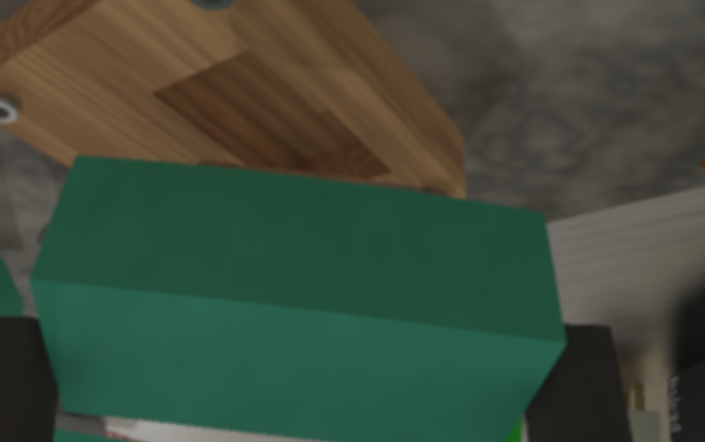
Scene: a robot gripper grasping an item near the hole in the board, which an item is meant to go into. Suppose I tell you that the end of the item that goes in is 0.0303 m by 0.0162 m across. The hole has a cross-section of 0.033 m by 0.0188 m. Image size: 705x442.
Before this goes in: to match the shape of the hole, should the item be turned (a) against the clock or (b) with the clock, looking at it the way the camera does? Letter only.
b

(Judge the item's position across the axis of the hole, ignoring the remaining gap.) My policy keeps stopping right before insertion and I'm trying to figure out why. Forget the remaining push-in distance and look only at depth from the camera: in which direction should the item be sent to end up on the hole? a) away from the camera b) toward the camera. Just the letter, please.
b

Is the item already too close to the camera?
No

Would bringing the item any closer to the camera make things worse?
No

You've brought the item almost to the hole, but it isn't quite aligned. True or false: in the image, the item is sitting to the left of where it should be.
False

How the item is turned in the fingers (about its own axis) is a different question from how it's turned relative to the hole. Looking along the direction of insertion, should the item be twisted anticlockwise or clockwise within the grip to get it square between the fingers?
anticlockwise

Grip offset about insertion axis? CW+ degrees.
+5°

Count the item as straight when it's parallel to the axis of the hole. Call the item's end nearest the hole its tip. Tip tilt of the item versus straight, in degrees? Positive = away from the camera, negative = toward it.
+16°
